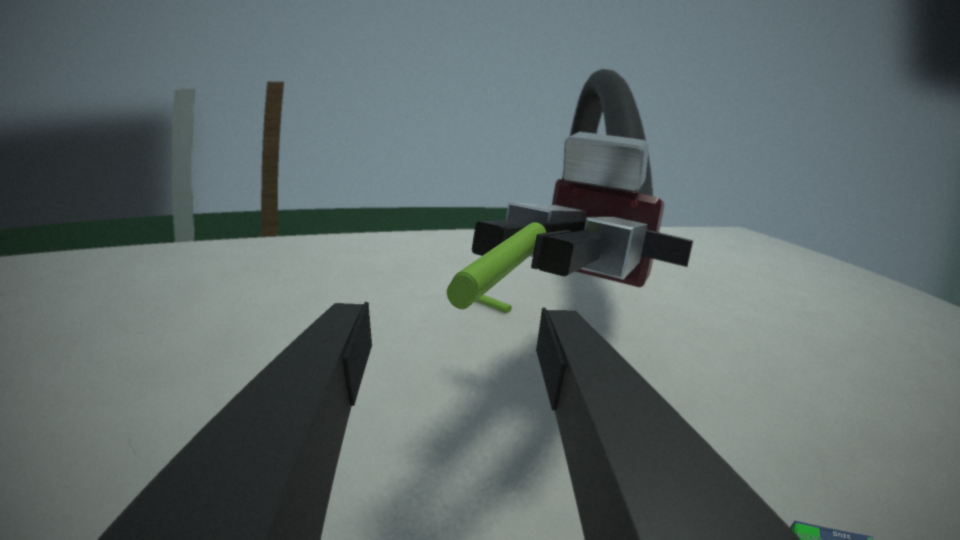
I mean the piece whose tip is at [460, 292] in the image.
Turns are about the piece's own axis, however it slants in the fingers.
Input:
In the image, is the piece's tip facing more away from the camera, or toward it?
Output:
Toward
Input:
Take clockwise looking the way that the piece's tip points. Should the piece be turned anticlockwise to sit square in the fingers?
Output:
No
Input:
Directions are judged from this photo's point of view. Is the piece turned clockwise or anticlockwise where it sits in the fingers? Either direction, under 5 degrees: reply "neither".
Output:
Clockwise
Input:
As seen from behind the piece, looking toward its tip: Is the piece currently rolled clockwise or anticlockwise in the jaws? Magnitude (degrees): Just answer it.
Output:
Anticlockwise, 28 degrees
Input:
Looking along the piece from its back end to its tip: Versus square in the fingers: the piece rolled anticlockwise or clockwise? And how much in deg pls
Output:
Anticlockwise, 28 degrees
